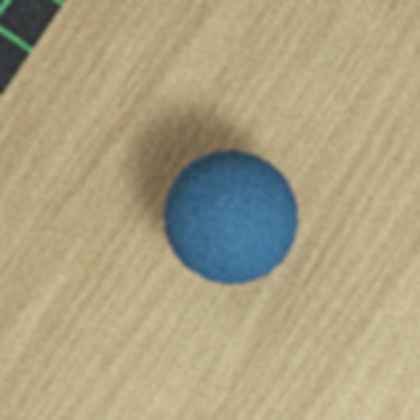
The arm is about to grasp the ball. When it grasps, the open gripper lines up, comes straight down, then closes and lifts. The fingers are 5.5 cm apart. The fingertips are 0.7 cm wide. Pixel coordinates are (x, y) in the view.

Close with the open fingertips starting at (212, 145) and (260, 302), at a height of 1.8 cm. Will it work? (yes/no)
yes
